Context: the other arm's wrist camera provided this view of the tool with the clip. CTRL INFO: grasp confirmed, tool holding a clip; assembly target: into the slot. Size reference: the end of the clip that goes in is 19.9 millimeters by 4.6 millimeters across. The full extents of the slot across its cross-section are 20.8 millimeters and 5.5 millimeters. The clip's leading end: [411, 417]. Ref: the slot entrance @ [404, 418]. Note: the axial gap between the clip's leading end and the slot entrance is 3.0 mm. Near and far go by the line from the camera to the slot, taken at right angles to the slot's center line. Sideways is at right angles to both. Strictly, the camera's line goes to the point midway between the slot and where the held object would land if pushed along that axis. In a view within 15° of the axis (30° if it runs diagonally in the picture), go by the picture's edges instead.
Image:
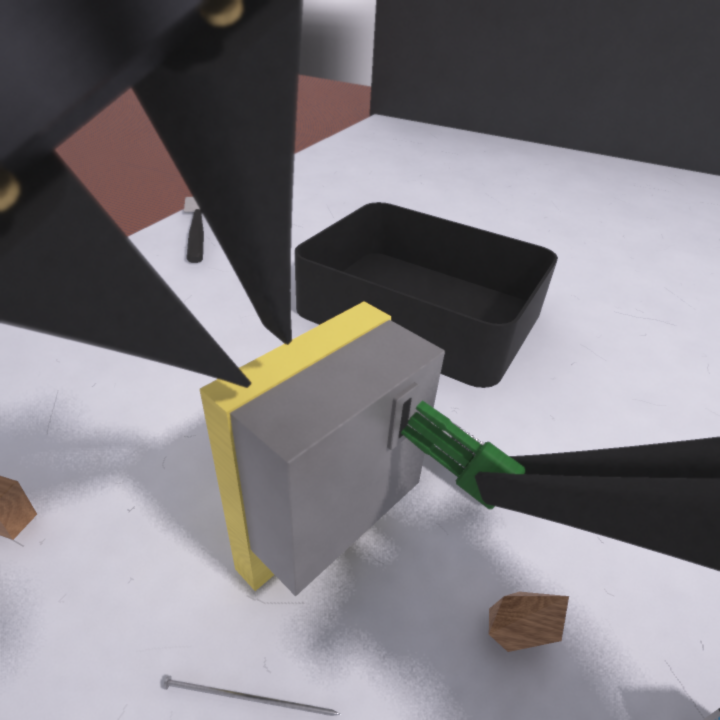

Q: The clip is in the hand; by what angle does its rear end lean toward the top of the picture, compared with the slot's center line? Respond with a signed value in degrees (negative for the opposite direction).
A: -3

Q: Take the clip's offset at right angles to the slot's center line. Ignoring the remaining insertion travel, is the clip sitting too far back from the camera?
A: No.

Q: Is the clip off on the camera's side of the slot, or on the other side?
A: the camera's side

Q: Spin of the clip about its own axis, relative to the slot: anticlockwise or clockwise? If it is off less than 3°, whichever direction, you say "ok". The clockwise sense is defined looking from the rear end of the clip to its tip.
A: Clockwise

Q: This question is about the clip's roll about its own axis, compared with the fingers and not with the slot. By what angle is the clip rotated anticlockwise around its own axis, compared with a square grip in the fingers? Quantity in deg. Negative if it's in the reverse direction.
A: -1

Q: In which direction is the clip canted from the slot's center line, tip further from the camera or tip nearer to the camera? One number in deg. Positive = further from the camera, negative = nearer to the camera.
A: -16

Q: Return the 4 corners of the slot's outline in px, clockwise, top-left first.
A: [403, 403], [412, 396], [406, 432], [398, 439]

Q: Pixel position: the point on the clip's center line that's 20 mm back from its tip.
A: [452, 448]

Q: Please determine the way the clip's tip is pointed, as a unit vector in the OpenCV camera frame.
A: [-0.78, -0.58, 0.25]

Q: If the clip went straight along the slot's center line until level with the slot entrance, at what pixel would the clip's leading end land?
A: [405, 413]

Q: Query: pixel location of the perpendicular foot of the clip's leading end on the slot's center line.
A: [410, 422]
